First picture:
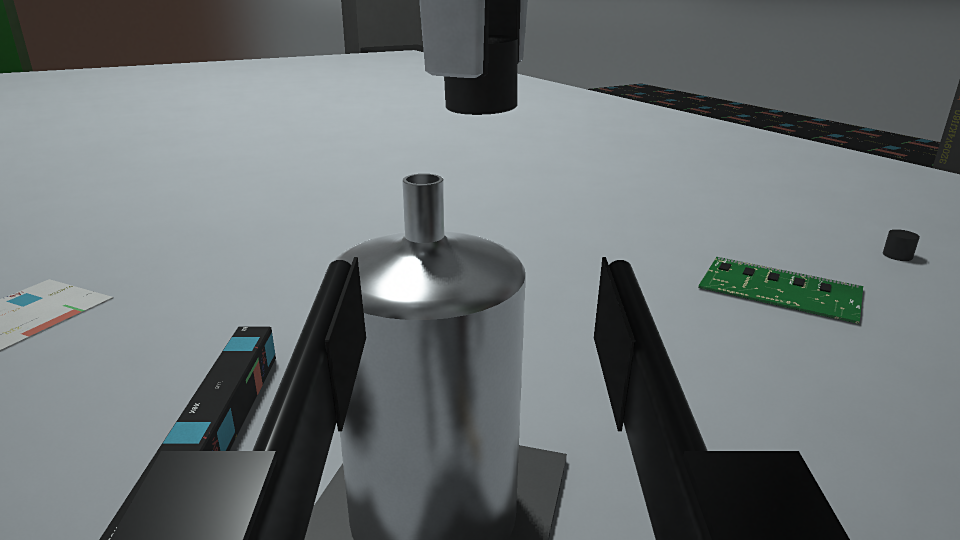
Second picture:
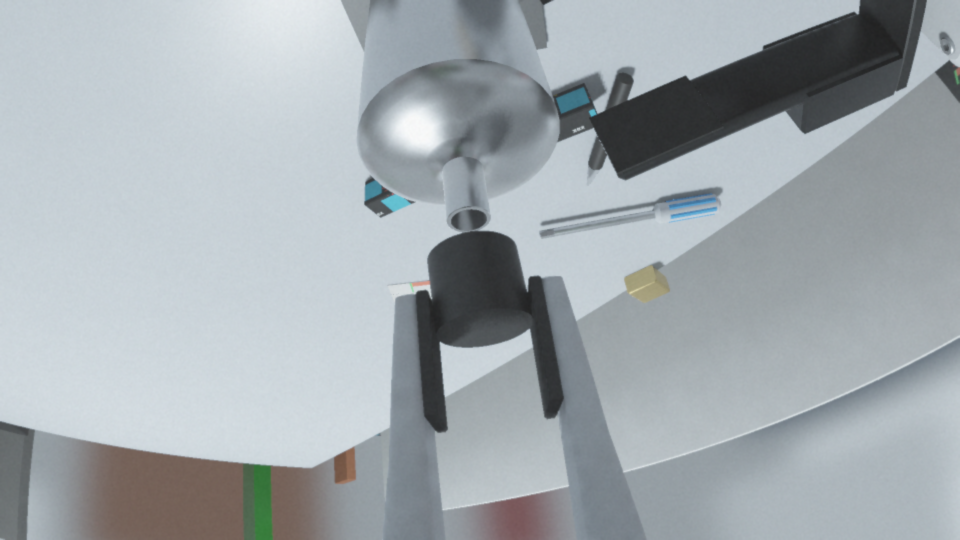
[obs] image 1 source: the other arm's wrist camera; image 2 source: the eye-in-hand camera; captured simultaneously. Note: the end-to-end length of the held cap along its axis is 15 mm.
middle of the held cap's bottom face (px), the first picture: (481, 106)
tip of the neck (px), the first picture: (422, 179)
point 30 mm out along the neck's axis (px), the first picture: (419, 59)
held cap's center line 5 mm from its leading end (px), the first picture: (481, 85)
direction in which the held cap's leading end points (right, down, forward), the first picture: [0.03, 0.89, 0.45]
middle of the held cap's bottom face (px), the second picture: (472, 255)
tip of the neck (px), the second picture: (469, 220)
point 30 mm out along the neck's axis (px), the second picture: (483, 336)
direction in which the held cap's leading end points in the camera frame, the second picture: [-0.16, -0.87, 0.48]
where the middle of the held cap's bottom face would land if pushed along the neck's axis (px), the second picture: (462, 175)
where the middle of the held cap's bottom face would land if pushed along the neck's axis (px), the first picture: (481, 186)
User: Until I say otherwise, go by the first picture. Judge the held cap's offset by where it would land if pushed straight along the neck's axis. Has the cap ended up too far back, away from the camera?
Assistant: No
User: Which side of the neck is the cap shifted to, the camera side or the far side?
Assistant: The camera side, 7.0 mm.
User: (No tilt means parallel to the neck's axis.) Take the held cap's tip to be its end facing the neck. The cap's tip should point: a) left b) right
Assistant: a
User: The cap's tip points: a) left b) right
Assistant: b
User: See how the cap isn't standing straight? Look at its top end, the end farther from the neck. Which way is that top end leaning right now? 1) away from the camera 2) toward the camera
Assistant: 2
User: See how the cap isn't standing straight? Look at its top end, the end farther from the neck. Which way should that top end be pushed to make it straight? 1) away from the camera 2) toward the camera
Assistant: 1
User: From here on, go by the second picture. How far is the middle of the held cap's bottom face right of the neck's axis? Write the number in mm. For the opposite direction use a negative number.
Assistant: -0.2
